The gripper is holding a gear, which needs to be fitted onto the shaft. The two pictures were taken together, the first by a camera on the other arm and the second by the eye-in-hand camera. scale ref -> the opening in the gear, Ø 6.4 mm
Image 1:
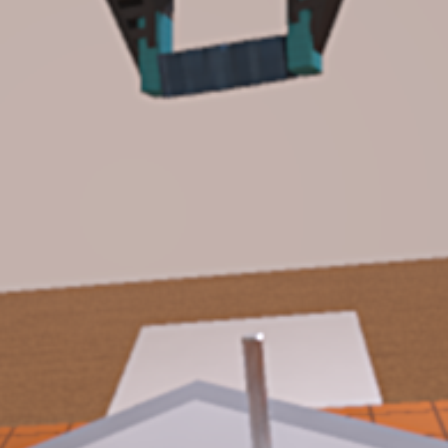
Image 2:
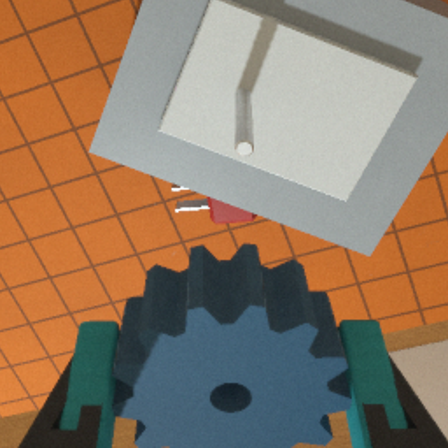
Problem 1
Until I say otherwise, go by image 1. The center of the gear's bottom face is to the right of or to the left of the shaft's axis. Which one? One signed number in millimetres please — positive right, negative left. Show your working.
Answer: Leading end at (230, 88), shaft at (251, 334)
Gap along the axis ≈ 71.1 mm
Pushed straight on, it lands at (254, 344)
Its miss has a component of 1.9 px right
Scale that way ≈ 3.54 px/mm
Offset = 1.9 / 3.54 = 0.5 mm
Answer: 0.5

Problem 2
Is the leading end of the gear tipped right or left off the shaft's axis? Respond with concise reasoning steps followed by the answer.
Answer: Leading end at (230, 88)
10 mm back along its center line: (225, 51)
If it were straight, that would be at (226, 50)
The difference has a component of 1.8 px left
At about 3.76 px/mm, that's 1.8 / 3.76 = 0.5 mm
Its tail end leans asin(0.5 / 10) = 3° that way, so its leading end points right
Answer: Right

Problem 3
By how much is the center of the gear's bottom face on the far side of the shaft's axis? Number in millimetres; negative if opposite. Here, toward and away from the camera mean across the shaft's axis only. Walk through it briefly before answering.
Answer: Image 1: leading end at (230, 88), shaft at (251, 334)
Image 2: leading end at (227, 327), shaft at (244, 149)
Let g be the gap along the axis, d the offset away from image 1's camera, and s the offset to the right in image 1
s ≈ 0.5 mm
In image 1 it looks 65.6 mm out along the axis: 0.96 g + 0.28 d = 65.6
In image 2 it looks 30.1 mm out along the axis: 0.52 g + 0.8 d + 0.3 s = 30.1
Solving: g = 70.8 mm, d = -8.6 mm
Answer: -8.6
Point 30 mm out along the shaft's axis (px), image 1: (241, 232)
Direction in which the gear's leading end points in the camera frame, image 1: [0.15, 0.98, 0.12]
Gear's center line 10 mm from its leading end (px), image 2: (230, 385)
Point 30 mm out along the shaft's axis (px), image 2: (246, 212)
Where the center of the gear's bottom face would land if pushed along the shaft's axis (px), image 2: (232, 125)
